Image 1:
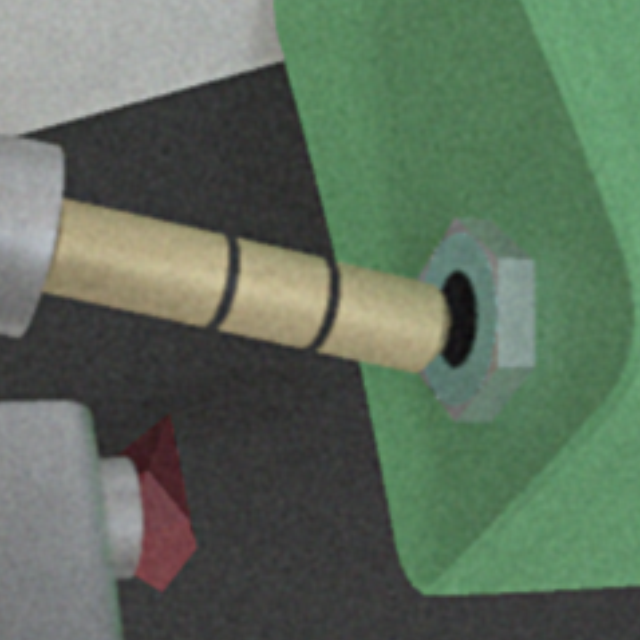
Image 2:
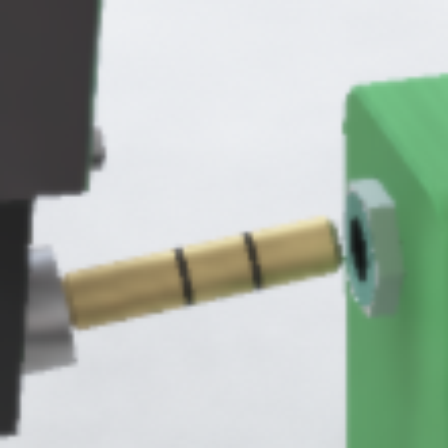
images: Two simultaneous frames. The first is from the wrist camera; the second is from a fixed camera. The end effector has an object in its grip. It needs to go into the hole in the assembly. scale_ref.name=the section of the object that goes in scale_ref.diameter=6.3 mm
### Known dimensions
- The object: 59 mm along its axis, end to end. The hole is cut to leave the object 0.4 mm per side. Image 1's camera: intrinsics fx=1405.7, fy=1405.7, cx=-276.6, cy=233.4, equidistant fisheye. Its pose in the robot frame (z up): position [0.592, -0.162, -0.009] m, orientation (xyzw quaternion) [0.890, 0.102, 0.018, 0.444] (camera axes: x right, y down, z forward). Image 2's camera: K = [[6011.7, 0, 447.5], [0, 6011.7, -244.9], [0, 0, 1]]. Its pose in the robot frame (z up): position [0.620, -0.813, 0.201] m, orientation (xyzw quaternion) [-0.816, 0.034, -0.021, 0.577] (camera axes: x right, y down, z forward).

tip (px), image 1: (433, 330)
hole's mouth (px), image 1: (456, 319)
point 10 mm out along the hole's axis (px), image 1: (333, 315)
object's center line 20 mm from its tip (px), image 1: (177, 272)
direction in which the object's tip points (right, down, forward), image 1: [0.98, 0.21, -0.06]
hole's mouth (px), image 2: (359, 249)
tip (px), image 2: (338, 242)
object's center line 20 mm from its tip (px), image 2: (155, 283)
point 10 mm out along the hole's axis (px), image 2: (268, 260)
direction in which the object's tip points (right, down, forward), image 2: [0.97, -0.21, 0.13]
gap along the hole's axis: 2.2 mm
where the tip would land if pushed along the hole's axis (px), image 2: (358, 239)
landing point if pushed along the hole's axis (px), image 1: (460, 331)

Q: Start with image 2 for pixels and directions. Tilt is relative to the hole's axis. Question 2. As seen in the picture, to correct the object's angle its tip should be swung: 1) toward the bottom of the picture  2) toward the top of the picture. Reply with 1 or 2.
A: 1

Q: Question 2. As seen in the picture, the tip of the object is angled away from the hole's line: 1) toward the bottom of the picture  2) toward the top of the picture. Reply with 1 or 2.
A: 2

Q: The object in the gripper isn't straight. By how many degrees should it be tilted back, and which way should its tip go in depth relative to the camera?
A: 8°, tip away from the camera

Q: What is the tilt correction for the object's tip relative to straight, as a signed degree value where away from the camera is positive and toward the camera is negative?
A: +8°

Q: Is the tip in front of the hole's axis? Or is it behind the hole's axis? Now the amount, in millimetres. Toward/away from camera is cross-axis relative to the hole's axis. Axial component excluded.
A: in front, 0.4 mm

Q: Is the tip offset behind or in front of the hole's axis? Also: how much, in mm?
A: in front, 0.4 mm
